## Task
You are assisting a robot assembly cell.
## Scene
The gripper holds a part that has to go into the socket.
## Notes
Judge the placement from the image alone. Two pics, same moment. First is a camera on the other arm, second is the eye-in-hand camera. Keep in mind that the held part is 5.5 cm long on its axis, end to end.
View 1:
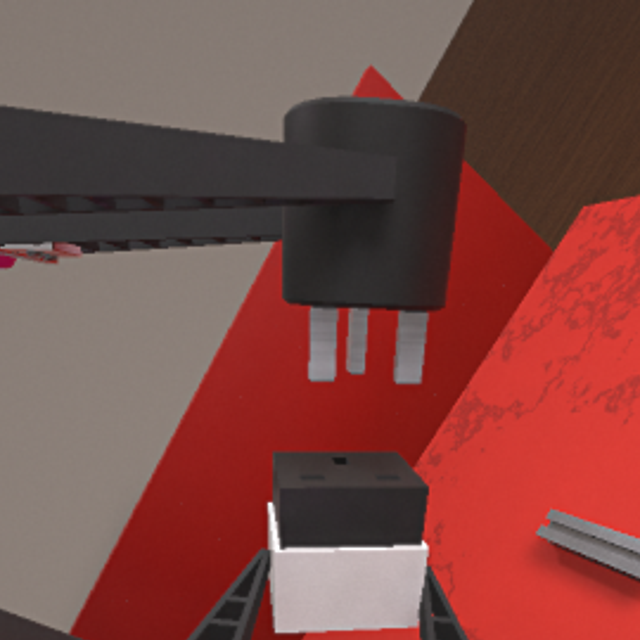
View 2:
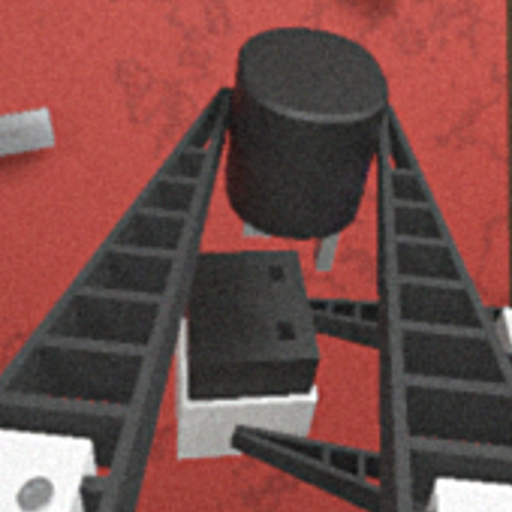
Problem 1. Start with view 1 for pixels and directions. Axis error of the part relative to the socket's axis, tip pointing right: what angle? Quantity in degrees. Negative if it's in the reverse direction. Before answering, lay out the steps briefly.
Tip at (358, 376)
50 mm back along its center line: (372, 149)
If it were straight, that would be at (372, 149)
The difference has a component of 0.0 px right
At about 4.35 px/mm, that's 0.0 / 4.35 = 0.0 mm
Its tail end leans asin(0.0 / 50) = 0° that way
Answer: 0
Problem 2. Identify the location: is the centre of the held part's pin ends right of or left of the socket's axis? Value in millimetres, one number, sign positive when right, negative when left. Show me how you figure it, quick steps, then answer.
Tip at (358, 376), socket at (345, 467)
Gap along the axis ≈ 27.3 mm
Pushed straight in, it lands at (352, 474)
Its miss has a component of 8.1 px right
Scale that way ≈ 3.37 px/mm
Offset = 8.1 / 3.37 = 2.4 mm
Answer: 2.4
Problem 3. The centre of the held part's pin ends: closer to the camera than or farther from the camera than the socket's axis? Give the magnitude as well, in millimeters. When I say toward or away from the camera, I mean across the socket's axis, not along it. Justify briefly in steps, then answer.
View 1: tip at (358, 376), socket at (345, 467)
View 2: tip at (282, 233), socket at (249, 301)
Let g be the gap along the axis, d the offset away from view 1's camera, and s the offset to the right in view 1
s ≈ 2.4 mm
In view 1 it looks 24.4 mm out along the axis: 0.96 g + 0.28 d = 24.4
In view 2 it looks 6.2 mm across the axis (right is positive): -1.0 d - 0.04 s = 6.2
Solving: g = 27.3 mm, d = -6.3 mm
Answer: 6.3 mm closer
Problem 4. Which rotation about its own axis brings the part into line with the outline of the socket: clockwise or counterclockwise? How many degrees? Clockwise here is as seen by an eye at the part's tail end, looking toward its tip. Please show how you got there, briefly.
Across its tip, its midline runs from (306, 375) to (410, 378)
Matched to the socket, that would run from (306, 375) to (409, 377)
So it's rolled about 2° clockwise
Answer: 2° counterclockwise
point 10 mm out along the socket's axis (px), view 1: (346, 434)
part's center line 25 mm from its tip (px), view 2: (295, 165)
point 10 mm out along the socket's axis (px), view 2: (253, 279)
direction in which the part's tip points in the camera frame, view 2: [-0.15, 0.81, 0.57]
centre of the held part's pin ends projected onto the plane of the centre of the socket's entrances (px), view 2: (270, 297)
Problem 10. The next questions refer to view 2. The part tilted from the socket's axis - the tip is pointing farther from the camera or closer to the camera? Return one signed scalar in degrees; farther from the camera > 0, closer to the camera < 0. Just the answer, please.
0
